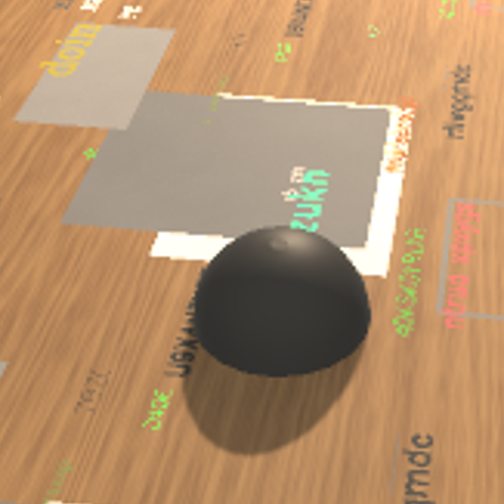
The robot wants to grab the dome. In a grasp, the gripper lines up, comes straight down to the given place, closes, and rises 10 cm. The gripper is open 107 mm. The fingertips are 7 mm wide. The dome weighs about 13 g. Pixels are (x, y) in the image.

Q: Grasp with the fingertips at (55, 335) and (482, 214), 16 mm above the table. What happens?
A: It slips out of the fingers as they lift.
